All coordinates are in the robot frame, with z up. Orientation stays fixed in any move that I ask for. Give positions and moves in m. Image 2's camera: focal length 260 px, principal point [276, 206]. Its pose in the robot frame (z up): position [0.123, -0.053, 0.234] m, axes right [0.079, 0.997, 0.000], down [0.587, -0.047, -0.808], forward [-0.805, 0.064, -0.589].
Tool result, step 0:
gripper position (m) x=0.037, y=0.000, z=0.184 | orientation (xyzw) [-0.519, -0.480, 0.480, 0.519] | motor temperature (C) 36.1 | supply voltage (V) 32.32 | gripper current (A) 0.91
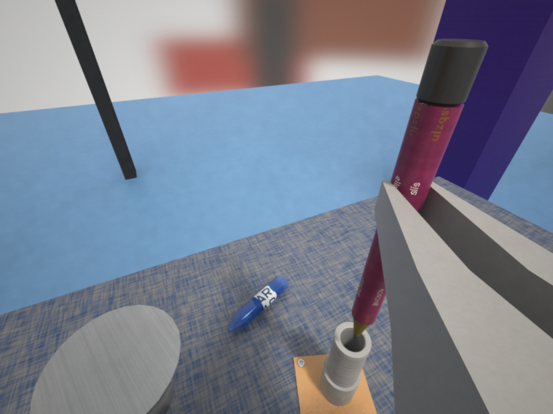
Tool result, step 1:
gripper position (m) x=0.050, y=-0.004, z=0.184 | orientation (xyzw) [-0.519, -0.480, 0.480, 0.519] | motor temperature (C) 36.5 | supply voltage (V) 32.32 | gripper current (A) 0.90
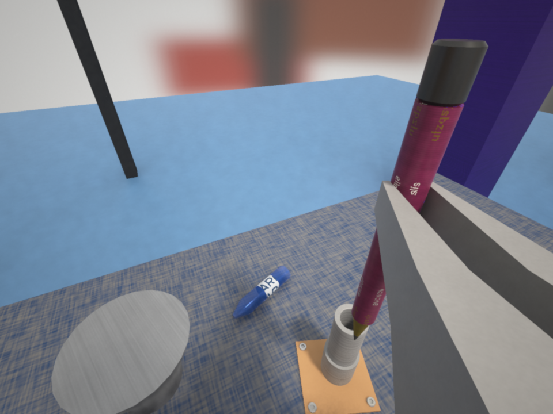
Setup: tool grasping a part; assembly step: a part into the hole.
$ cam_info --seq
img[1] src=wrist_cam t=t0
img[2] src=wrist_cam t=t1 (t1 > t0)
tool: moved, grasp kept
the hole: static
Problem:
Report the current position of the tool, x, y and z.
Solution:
x=0.050, y=-0.004, z=0.184
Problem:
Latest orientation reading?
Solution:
[-0.519, -0.480, 0.480, 0.519]
